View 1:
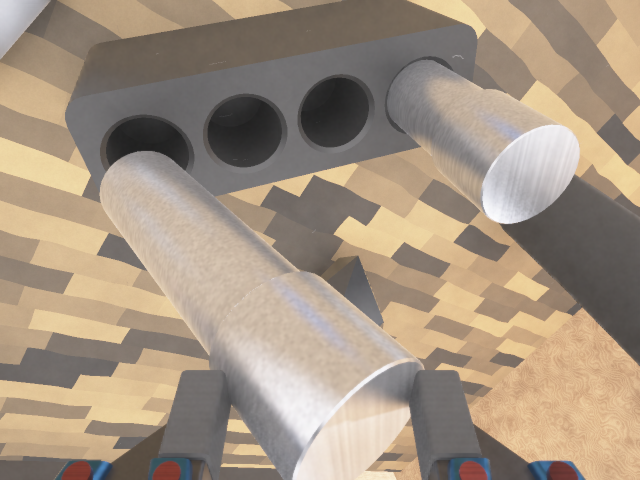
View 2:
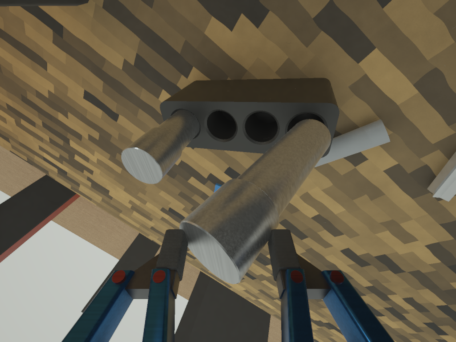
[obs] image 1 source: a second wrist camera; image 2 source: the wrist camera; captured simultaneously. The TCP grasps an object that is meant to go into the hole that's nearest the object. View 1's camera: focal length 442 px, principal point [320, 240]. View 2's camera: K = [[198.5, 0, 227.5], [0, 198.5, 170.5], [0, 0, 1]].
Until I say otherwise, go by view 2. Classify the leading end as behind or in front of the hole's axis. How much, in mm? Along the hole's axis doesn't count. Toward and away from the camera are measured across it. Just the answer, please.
3.1 mm in front
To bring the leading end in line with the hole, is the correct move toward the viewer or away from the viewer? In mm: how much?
3.1 mm away
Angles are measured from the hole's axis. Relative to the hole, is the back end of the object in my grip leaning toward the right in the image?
No
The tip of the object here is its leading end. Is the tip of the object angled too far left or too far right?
Too far right
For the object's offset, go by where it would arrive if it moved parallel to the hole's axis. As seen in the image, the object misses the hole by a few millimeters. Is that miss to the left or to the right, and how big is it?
To the right, 4.2 mm
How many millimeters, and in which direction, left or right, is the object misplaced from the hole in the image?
4.2 mm, right
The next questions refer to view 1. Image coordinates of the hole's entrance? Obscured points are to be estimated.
[148, 157]
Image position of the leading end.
[142, 188]
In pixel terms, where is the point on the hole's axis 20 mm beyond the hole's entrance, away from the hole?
[148, 181]
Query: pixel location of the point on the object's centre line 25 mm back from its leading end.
[168, 217]
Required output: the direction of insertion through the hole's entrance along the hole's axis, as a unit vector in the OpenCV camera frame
[-0.29, -0.59, 0.75]
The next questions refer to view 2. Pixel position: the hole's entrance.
[305, 130]
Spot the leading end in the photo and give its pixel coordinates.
[310, 137]
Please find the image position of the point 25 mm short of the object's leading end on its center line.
[298, 150]
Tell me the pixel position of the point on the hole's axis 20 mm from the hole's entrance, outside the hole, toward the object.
[305, 142]
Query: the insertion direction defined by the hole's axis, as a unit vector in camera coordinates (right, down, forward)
[0.29, -0.61, 0.74]
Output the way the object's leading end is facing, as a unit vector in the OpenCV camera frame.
[0.62, -0.51, 0.60]
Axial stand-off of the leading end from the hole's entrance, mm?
17.7 mm
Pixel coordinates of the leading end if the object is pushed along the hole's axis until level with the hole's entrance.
[310, 127]
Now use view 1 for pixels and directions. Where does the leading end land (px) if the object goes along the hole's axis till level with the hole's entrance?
[142, 167]
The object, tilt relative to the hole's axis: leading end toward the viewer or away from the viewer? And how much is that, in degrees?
6 degrees away
